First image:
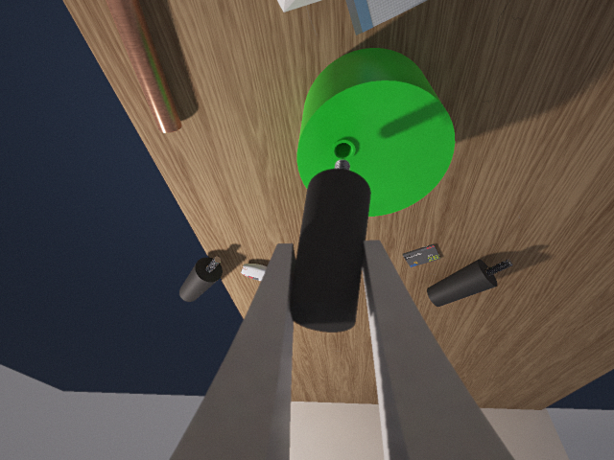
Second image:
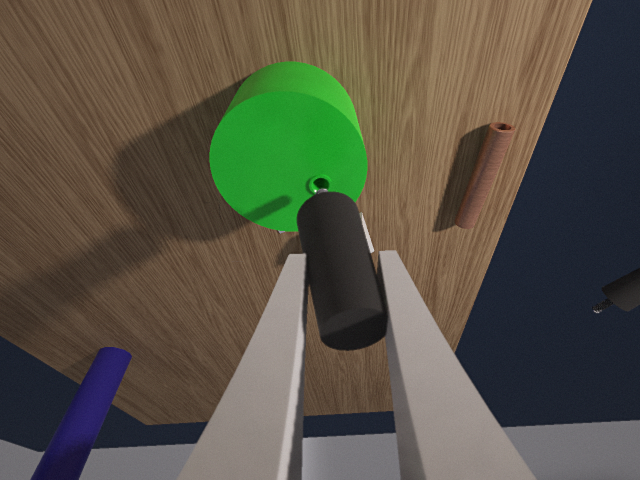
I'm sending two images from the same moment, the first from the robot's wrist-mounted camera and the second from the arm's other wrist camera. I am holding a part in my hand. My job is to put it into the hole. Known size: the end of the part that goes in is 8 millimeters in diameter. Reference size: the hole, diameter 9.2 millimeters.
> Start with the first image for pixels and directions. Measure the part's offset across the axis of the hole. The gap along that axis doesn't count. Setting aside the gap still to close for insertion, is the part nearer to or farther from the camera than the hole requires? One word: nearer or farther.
farther
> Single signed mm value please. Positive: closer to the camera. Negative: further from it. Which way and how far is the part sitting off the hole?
-1.6
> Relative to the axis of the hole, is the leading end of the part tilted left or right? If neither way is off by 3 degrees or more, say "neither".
right
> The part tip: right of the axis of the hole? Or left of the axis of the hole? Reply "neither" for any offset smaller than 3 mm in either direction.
neither
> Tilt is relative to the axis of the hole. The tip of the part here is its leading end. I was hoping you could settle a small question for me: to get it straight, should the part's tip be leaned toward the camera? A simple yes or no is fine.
No
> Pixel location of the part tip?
[342, 165]
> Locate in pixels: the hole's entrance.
[343, 150]
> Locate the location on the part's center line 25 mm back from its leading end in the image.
[338, 197]
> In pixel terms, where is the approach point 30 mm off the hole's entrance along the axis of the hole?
[345, 184]
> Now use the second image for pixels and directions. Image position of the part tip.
[322, 194]
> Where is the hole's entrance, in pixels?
[320, 185]
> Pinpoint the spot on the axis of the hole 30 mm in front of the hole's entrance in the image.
[321, 219]
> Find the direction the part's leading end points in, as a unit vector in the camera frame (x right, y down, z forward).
[-0.12, -0.63, 0.77]
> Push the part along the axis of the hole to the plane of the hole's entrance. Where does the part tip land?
[321, 182]
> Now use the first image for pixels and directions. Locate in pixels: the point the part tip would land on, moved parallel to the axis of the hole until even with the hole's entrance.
[342, 153]
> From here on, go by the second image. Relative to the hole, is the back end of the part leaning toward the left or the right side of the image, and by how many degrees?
Toward the right side, 6 degrees
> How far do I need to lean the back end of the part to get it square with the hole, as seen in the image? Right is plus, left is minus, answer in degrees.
-6°
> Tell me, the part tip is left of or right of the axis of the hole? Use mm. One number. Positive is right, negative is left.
0.6
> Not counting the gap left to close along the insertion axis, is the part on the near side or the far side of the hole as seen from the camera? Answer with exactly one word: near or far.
near
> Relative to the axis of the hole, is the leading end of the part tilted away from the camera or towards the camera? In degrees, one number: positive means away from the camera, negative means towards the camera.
4
